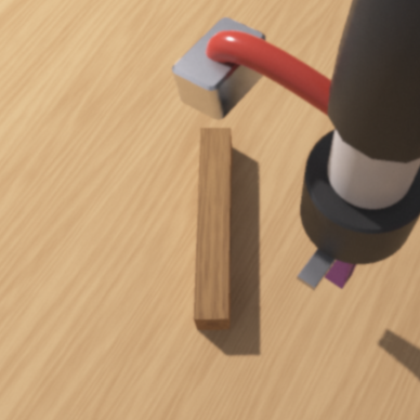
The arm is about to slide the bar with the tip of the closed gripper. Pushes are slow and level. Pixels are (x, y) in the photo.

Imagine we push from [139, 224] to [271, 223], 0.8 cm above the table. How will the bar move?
It slides, and turns clockwise by about 35° (seen from above).
